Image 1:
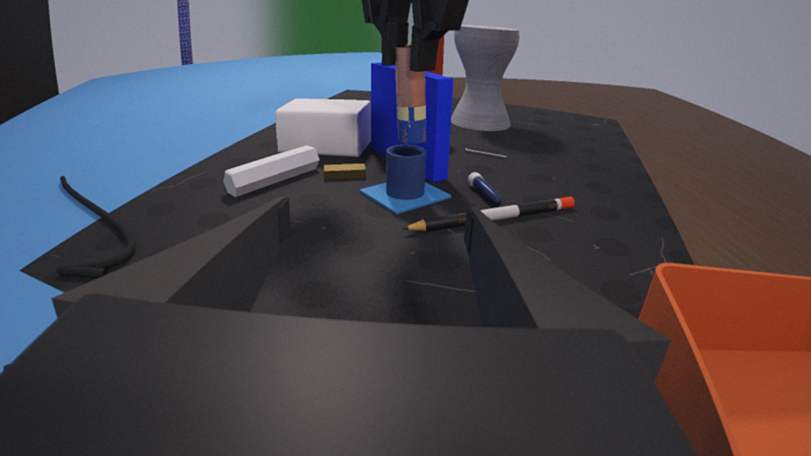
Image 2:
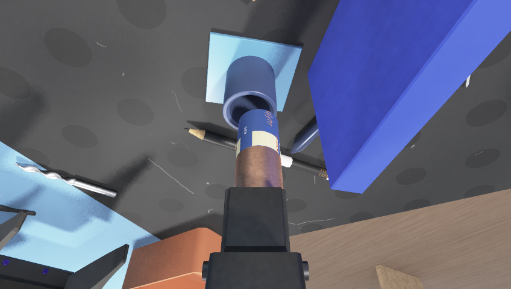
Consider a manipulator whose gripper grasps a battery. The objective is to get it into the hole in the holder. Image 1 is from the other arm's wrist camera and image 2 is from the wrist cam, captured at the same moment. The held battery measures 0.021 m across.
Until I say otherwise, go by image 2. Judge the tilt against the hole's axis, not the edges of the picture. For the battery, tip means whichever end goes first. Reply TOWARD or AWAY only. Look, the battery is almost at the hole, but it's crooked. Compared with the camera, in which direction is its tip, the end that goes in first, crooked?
AWAY
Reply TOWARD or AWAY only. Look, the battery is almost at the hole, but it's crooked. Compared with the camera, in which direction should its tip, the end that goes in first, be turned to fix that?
TOWARD
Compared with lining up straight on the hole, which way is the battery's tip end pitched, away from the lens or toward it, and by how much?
Away from the lens, 4°
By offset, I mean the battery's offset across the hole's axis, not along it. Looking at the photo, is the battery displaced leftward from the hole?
No
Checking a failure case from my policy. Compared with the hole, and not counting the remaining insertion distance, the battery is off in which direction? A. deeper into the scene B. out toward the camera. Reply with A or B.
A
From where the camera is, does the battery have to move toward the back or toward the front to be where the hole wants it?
front
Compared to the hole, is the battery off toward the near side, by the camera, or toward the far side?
Toward the far side, 1 mm.
